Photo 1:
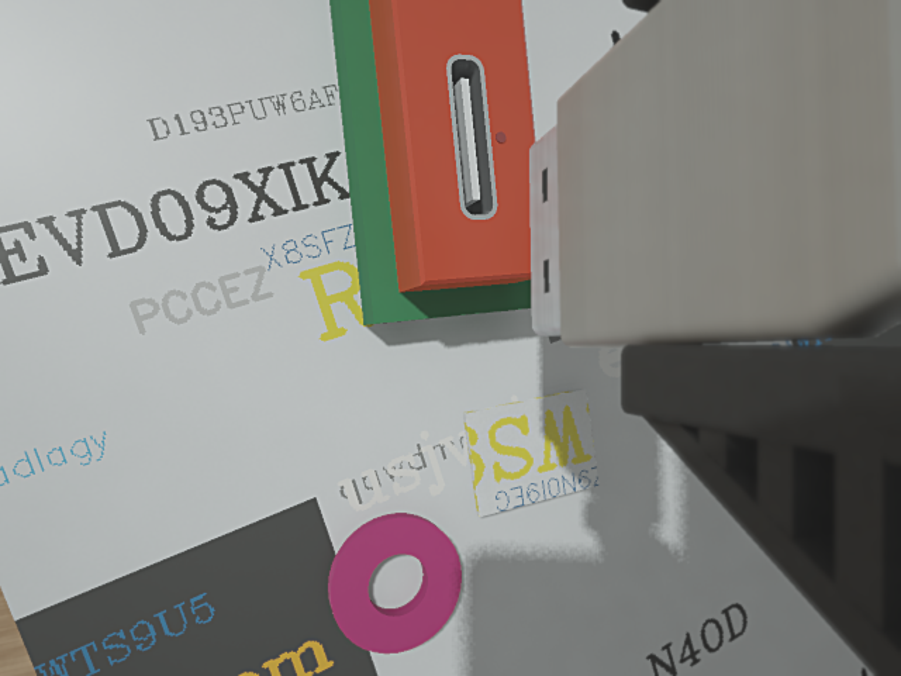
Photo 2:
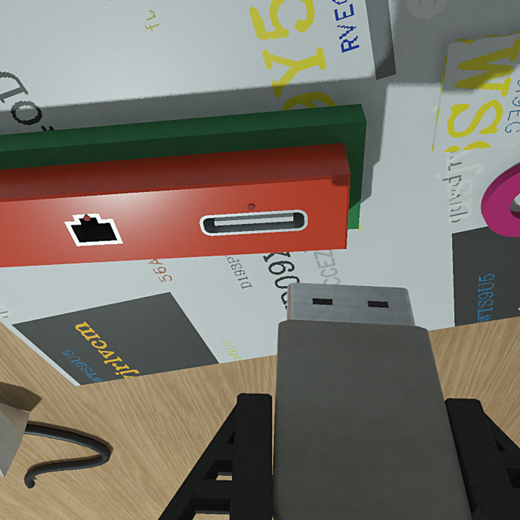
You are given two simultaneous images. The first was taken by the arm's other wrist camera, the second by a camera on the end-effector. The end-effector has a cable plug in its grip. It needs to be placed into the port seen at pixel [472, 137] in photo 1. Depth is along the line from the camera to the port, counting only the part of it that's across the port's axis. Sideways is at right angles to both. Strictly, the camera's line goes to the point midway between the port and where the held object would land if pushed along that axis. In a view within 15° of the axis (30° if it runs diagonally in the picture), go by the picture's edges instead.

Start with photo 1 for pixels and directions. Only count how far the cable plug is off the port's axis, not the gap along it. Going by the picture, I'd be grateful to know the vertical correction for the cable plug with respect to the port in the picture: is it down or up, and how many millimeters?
Up, 19.9 mm

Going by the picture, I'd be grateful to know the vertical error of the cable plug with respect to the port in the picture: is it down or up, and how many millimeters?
Down, 19.9 mm

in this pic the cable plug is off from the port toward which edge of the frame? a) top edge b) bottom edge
b

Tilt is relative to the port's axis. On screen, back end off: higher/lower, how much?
Higher, 3.4°

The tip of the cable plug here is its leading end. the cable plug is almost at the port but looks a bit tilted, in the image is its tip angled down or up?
its tip is angled down.

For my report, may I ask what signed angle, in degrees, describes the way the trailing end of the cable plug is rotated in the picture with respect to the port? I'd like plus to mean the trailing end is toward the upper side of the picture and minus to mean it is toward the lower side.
+3.4°

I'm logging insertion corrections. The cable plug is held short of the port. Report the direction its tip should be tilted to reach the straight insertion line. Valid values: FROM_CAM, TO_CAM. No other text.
TO_CAM

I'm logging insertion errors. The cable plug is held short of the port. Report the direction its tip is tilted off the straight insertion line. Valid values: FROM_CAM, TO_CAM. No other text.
FROM_CAM

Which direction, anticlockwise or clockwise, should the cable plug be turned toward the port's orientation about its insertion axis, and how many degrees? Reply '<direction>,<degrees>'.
anticlockwise,6.0

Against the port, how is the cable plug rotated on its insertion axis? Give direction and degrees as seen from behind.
Clockwise 6.0°

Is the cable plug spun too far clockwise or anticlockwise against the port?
clockwise
